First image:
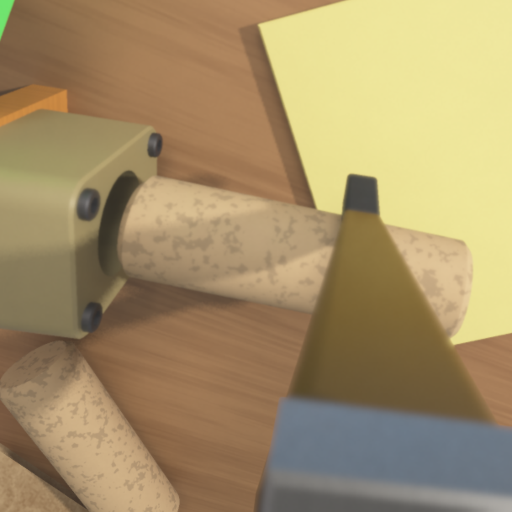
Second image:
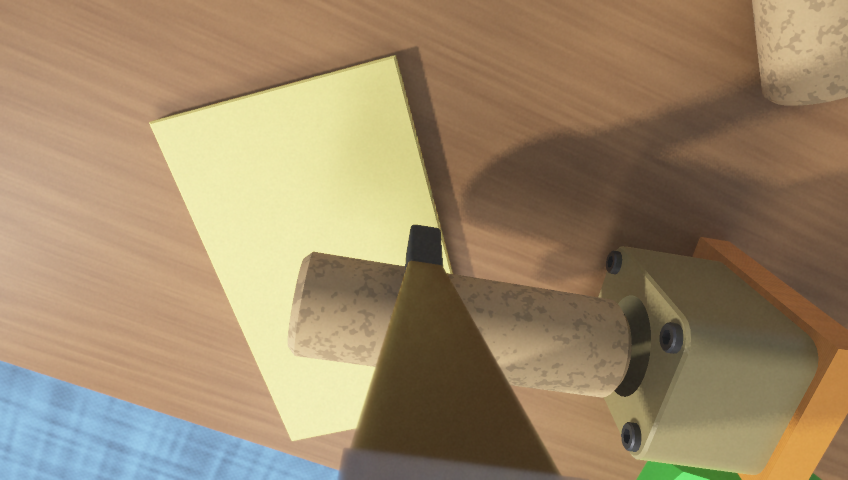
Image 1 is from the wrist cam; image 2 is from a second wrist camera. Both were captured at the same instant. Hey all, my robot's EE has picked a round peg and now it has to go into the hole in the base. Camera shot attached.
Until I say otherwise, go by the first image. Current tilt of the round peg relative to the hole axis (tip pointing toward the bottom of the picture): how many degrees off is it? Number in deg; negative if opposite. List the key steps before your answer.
Tip at (138, 224)
50 mm back along its center line: (332, 264)
If it were straight, that would be at (334, 252)
The difference has a component of 12.3 px toward the bottom of the picture
At about 3.93 px/mm, that's 12.3 / 3.93 = 3.1 mm
Its back end leans asin(3.1 / 50) = 4° that way, so its tip points toward the top of the picture
=> -4
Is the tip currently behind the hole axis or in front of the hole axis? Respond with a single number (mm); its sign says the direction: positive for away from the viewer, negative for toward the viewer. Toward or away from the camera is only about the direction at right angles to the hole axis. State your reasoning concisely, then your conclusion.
The first image: tip at (138, 224), hole at (121, 222)
The second image: tip at (609, 348), hole at (625, 345)
Let g be the gap along the axis, d the offset away from the first image's camera, and s the offset downward in the first image
s ≈ -0.2 mm
In the first image it looks 3.9 mm out along the axis: 0.94 g + 0.33 d = 3.9
In the second image it looks 1.4 mm across the axis (down is positive): -0.86 d - 0.5 s = 1.4
Solving: g = 4.7 mm, d = -1.5 mm
=> -1.5
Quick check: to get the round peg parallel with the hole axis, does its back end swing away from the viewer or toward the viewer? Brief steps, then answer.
If it were straight, the round peg would be seen about 72° from end-on
It's seen about 70° from end-on
Its back end leans 72 - 70 = 2° toward the viewer, so its tip points away from the viewer
=> away
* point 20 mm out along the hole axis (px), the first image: (200, 234)
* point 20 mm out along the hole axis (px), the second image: (553, 334)
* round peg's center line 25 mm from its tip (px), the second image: (520, 335)
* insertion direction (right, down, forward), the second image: [0.99, 0.16, 0.06]
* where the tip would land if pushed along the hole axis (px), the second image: (626, 350)
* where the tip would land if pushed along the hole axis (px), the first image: (119, 221)
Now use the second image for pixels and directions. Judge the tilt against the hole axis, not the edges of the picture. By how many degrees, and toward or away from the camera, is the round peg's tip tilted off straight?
4 degrees, away from the camera.
